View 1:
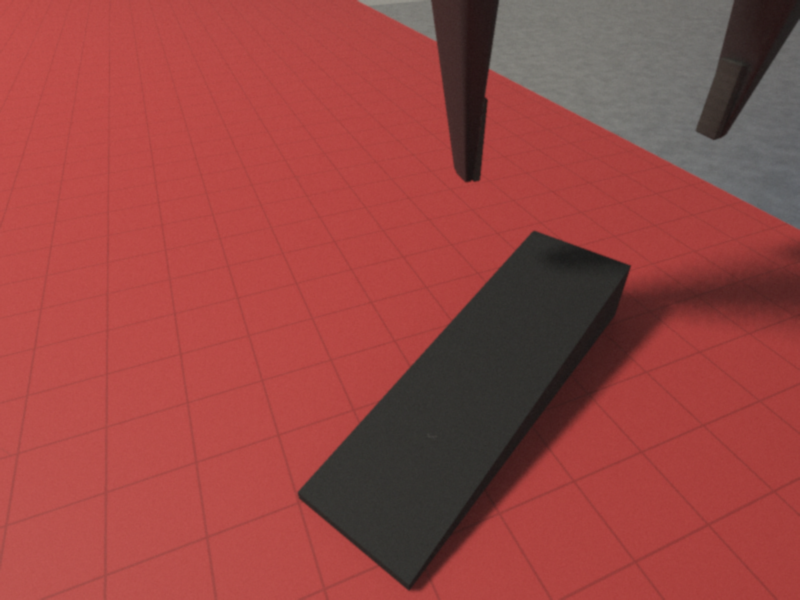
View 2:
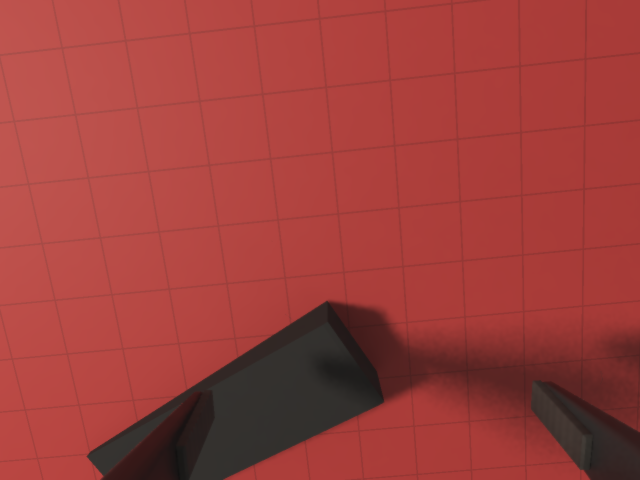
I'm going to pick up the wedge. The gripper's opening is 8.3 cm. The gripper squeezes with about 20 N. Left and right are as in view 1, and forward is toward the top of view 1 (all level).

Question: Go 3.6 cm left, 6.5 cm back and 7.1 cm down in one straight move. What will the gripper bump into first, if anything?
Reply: The wedge
